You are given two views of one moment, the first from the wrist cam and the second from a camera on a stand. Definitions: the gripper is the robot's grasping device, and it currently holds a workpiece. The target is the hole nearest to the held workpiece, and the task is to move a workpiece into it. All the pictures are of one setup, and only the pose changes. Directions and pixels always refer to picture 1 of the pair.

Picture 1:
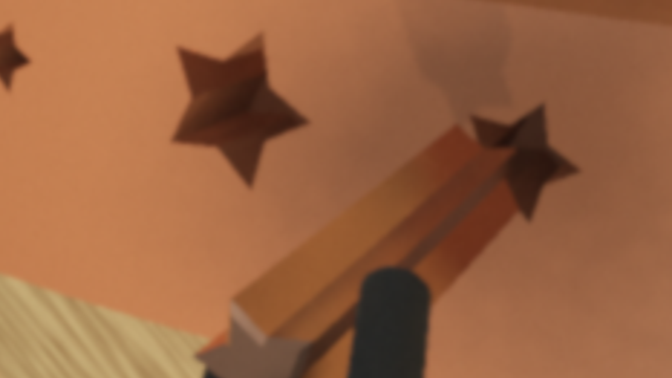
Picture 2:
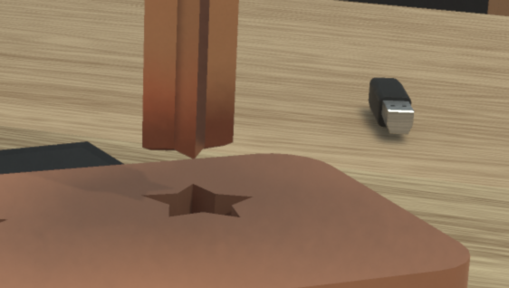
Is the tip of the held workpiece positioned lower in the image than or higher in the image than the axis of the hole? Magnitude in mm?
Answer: higher, 0.3 mm
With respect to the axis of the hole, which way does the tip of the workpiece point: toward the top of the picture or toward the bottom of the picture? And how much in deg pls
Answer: up, 6°
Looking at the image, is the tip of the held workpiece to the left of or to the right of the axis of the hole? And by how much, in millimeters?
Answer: left, 3.4 mm
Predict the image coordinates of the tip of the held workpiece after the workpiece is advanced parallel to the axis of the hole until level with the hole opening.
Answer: (496, 157)

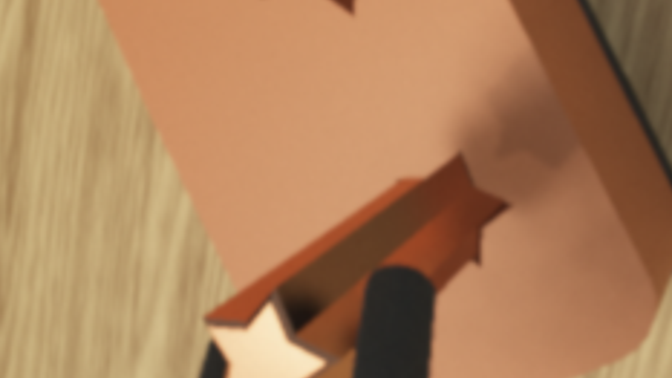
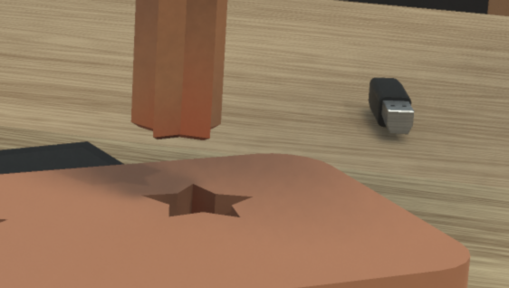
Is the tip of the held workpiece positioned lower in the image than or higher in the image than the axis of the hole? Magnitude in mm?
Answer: higher, 4.7 mm
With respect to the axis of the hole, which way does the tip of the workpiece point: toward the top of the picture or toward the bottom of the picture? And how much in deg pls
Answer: 0°
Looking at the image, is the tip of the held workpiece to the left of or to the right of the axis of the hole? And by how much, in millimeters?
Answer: right, 3.8 mm
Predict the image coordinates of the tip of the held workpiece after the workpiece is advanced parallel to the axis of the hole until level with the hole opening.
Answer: (474, 185)

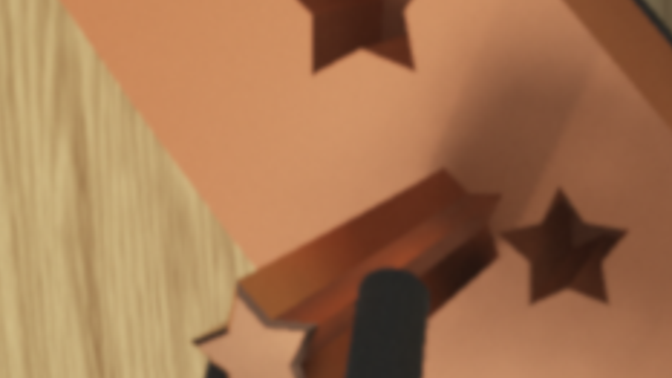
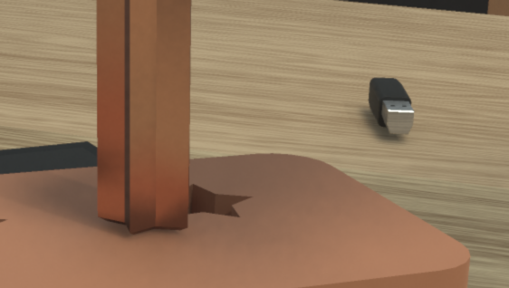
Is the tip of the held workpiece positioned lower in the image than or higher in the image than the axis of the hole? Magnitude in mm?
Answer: higher, 4.3 mm
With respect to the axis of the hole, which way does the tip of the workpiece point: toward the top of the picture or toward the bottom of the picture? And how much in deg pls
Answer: down, 2°
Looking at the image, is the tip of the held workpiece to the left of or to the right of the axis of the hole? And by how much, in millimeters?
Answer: left, 16.1 mm
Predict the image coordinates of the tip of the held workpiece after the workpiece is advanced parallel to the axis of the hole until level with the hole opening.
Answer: (461, 217)

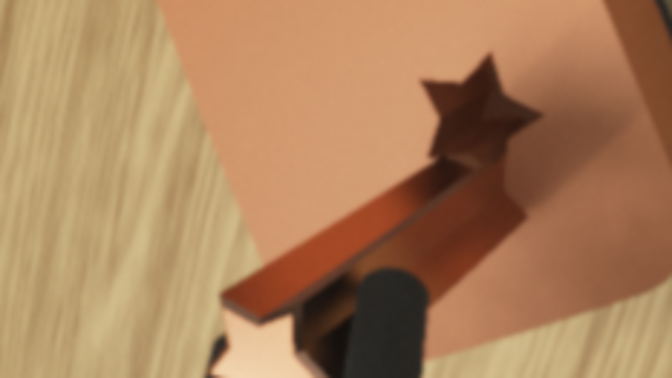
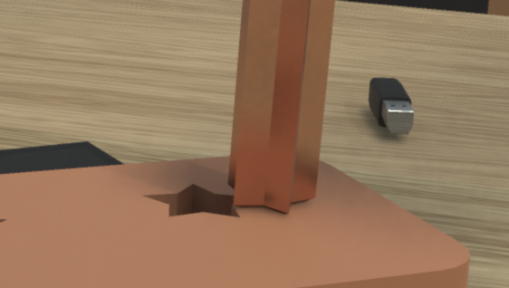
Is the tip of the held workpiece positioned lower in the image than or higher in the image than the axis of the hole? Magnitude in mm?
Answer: lower, 12.2 mm
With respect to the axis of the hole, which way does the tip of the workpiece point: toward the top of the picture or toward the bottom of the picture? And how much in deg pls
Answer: up, 1°
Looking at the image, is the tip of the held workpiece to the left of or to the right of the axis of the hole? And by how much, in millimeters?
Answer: right, 0.6 mm
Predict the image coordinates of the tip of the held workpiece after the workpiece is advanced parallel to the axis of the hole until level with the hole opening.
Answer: (480, 196)
